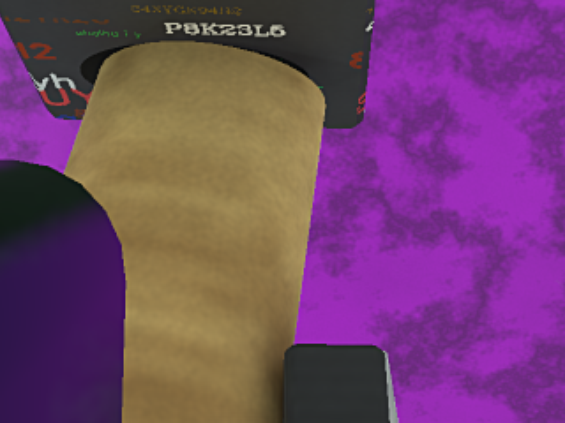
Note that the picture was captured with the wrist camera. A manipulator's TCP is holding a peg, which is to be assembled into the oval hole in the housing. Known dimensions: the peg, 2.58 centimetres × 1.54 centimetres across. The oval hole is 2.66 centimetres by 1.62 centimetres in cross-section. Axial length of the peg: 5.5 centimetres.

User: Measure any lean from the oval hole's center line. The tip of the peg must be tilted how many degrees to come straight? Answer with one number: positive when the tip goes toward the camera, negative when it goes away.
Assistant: +14°
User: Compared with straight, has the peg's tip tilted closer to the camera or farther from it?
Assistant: Farther from the camera.
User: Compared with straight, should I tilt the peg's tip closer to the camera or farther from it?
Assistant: Closer to the camera.
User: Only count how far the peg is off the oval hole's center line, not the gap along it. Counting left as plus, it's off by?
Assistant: -2.1 mm
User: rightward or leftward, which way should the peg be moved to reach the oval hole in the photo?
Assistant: leftward
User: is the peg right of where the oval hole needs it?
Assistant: yes
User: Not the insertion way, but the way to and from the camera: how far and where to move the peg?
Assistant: 1.7 mm farther from the camera
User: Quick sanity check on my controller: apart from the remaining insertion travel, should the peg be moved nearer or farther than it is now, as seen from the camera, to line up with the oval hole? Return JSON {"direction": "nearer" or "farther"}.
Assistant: {"direction": "farther"}
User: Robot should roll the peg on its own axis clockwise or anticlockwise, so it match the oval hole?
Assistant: anticlockwise
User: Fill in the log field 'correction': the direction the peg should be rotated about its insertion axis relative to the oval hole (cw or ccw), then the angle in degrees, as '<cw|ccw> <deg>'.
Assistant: ccw 3
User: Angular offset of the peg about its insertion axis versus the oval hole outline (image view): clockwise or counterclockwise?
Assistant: clockwise
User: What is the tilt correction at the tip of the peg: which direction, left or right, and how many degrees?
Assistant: Left, 7°
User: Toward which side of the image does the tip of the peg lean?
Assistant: Right
